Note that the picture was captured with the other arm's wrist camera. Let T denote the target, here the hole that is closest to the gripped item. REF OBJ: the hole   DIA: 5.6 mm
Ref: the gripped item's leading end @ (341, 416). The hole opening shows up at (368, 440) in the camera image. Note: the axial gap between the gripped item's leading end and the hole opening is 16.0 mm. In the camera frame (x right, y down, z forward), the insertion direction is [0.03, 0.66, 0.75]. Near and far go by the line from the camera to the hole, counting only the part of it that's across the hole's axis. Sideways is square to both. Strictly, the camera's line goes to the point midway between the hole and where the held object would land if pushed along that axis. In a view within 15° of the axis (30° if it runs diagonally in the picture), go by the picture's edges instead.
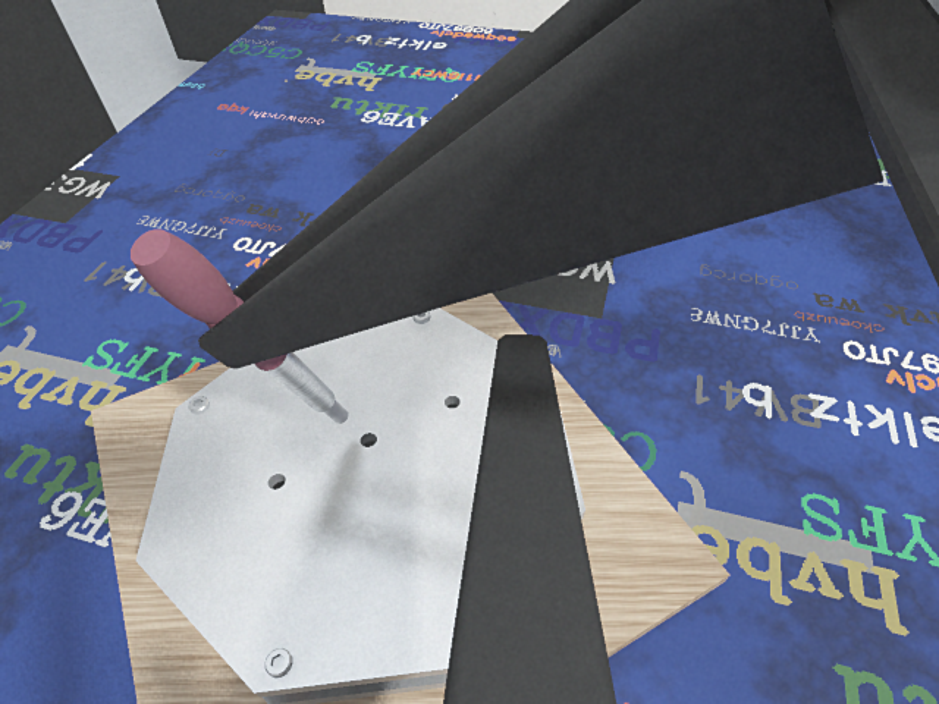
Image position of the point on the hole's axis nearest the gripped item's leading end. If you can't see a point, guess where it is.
(360, 411)
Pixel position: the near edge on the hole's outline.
(370, 446)
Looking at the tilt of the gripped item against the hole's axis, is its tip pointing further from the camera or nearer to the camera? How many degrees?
further, 10°
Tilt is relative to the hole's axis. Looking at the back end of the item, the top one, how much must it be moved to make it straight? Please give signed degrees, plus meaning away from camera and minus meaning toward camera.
+10°
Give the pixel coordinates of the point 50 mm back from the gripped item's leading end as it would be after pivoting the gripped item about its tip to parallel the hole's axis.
(303, 299)
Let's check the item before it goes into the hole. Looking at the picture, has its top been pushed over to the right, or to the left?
Left
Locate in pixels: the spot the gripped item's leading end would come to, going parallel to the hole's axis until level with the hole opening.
(350, 444)
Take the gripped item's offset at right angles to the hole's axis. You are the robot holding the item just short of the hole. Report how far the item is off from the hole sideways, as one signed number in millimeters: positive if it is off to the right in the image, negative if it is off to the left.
-6.1 mm
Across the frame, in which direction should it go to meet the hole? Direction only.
right
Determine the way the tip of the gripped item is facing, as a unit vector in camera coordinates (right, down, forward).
[0.20, 0.44, 0.88]
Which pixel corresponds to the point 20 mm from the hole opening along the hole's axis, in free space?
(358, 404)
